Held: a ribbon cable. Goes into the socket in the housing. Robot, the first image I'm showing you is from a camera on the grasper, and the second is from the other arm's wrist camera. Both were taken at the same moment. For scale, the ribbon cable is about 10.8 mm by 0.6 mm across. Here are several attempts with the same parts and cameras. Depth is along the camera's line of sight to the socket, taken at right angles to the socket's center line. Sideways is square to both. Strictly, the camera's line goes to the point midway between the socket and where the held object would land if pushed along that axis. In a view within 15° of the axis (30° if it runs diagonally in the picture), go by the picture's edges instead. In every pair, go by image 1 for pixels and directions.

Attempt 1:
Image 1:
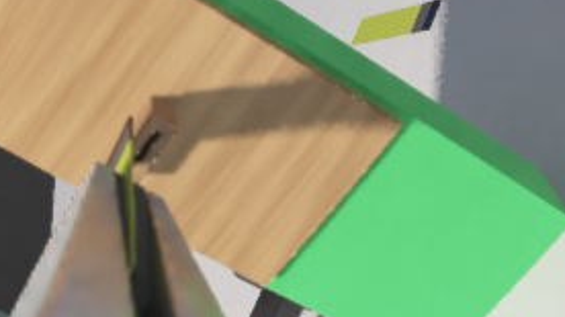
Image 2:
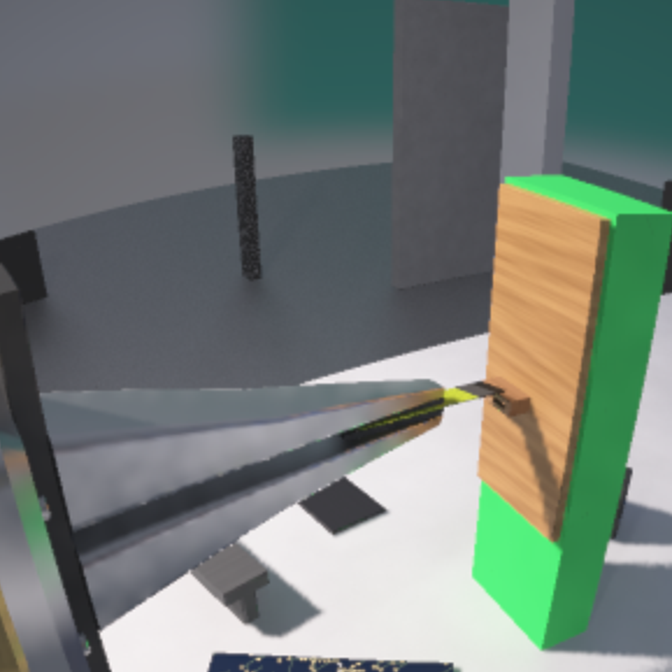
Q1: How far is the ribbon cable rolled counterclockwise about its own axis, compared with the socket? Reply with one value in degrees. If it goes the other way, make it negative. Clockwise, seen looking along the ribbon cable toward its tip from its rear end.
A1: 9
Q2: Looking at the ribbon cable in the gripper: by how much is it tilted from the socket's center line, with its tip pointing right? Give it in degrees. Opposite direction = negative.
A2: -1
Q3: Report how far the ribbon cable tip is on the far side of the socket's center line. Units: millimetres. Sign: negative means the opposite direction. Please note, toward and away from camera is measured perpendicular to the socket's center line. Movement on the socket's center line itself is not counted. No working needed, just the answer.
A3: -3.1
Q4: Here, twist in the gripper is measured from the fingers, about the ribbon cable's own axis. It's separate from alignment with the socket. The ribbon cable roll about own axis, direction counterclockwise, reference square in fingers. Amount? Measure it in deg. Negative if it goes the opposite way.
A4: 9
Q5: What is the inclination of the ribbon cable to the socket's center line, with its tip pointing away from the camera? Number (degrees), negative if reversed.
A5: 7
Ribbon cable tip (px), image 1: (117, 144)
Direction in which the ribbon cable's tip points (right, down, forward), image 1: [-0.01, -0.25, 0.97]

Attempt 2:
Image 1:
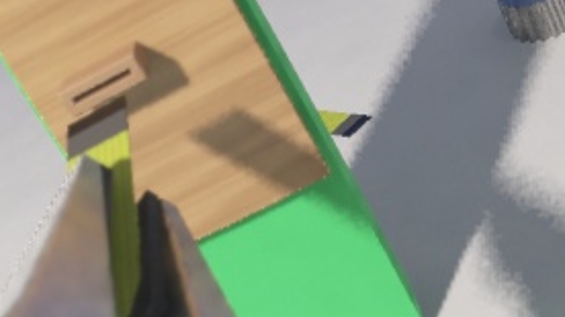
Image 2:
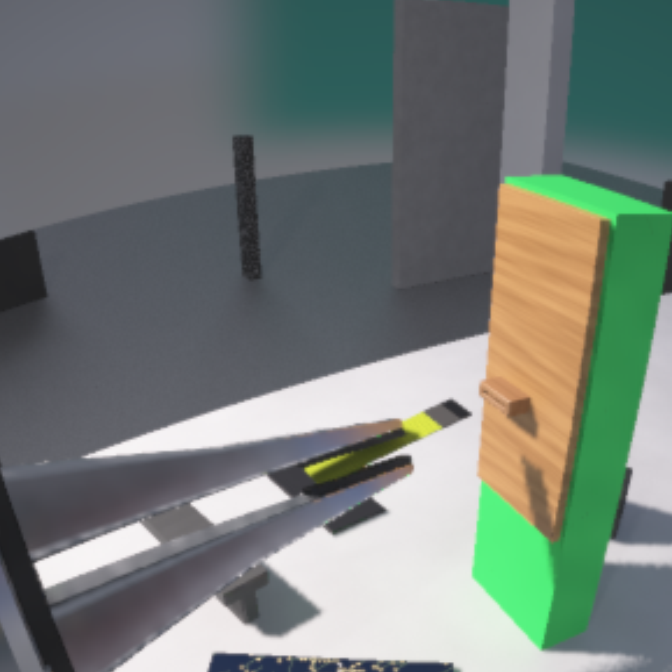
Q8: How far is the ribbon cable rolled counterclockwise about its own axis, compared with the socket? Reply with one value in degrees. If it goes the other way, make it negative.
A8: 1
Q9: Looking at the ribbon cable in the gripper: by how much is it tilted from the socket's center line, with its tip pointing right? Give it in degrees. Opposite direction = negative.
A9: -9
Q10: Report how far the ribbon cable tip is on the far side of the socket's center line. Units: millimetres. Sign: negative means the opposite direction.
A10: 0.0
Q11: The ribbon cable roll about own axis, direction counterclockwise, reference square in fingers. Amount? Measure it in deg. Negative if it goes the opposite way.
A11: -26
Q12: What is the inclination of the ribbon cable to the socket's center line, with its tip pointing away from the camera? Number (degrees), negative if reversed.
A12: -8
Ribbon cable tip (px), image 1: (96, 111)
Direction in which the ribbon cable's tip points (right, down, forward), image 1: [-0.06, -0.44, 0.89]

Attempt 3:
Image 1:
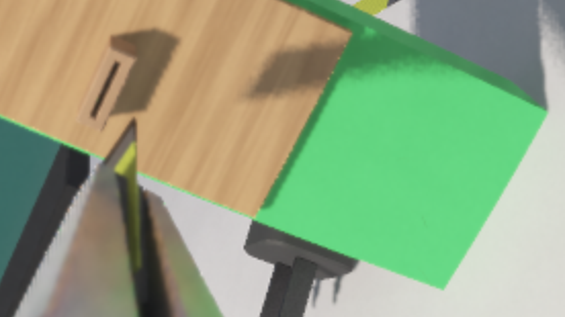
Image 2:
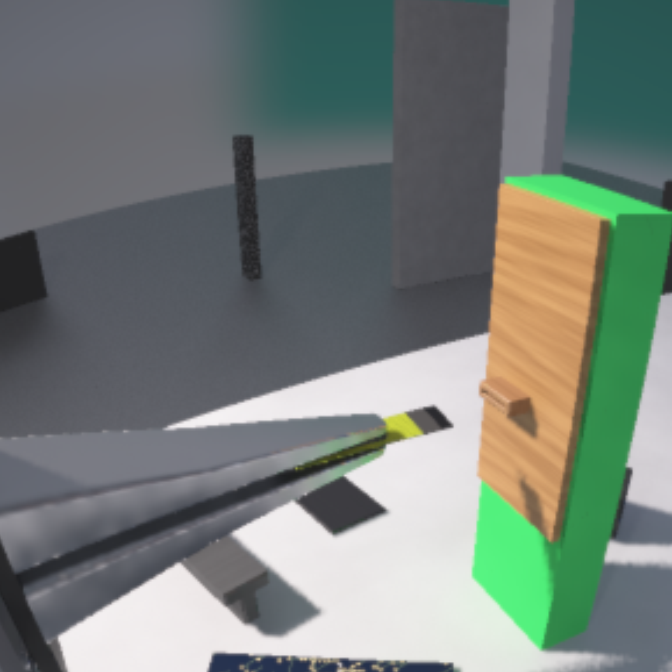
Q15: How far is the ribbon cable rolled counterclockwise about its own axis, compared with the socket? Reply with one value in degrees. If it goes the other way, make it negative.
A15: -8
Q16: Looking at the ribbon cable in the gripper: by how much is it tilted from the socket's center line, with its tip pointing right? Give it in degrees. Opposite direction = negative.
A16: 0
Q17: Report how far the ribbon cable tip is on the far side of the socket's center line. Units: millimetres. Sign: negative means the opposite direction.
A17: 3.9
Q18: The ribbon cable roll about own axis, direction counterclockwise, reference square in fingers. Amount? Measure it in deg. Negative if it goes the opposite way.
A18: 0
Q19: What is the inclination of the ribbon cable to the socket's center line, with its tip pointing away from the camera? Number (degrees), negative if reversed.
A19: 0
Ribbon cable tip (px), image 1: (116, 143)
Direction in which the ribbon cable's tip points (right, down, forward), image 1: [-0.01, -0.25, 0.97]

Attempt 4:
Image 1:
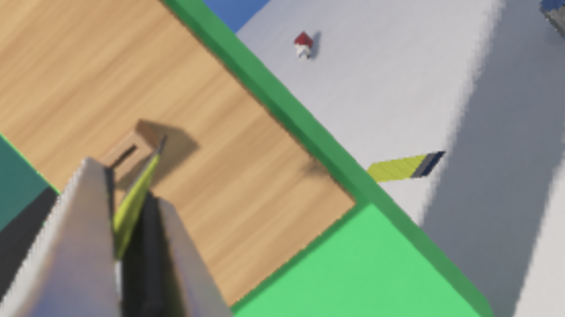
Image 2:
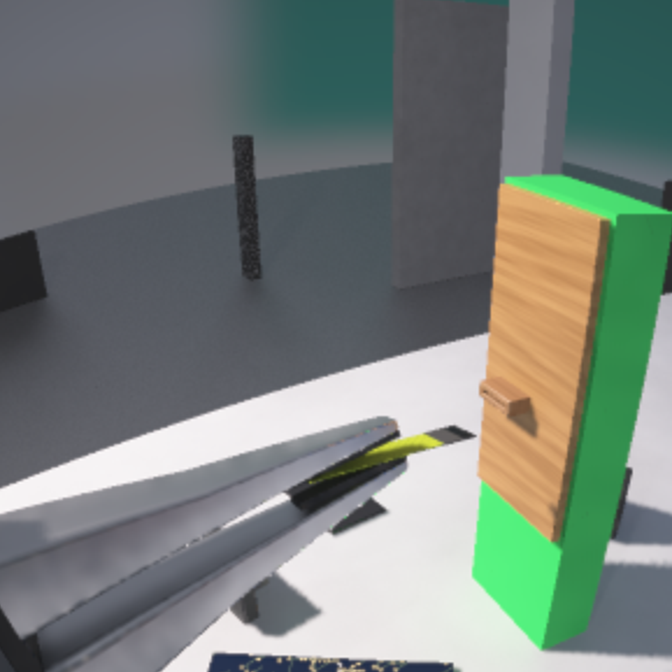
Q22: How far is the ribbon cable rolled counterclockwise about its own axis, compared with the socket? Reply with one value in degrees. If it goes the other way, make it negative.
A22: 12
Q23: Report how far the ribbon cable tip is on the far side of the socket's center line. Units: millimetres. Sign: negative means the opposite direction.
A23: -10.2
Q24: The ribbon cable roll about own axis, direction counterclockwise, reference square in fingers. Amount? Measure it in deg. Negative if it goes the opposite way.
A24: 0
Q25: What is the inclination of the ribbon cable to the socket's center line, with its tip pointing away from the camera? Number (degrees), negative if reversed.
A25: 1
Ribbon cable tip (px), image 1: (148, 160)
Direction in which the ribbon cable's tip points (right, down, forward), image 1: [0.14, -0.17, 0.98]

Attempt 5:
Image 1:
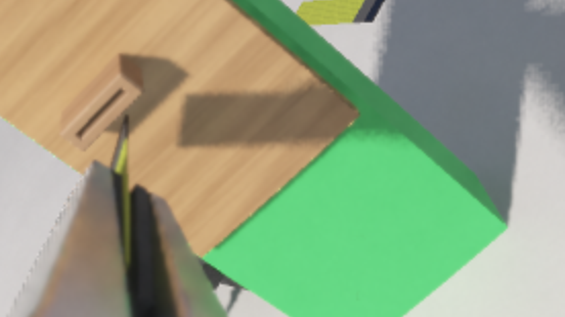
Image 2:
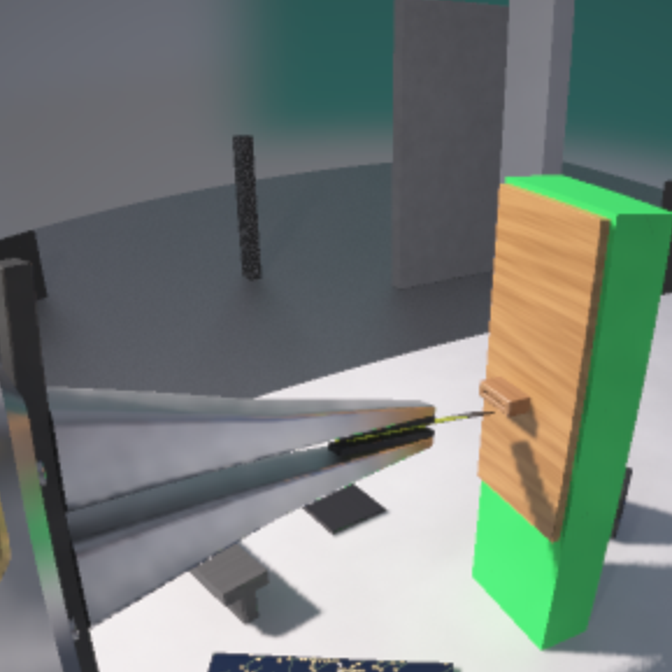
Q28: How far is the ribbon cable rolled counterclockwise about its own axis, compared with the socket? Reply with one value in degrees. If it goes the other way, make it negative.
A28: 26
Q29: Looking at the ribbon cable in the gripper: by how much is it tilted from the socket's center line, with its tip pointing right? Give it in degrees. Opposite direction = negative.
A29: 1
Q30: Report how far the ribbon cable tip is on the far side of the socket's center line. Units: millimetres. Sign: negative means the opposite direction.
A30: 4.4
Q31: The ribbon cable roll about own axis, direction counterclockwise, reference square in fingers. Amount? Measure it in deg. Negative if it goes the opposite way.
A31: 17
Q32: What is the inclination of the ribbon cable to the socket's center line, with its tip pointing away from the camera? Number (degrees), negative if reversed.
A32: 9
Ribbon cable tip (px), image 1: (118, 144)
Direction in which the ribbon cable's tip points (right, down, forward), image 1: [-0.01, -0.25, 0.97]
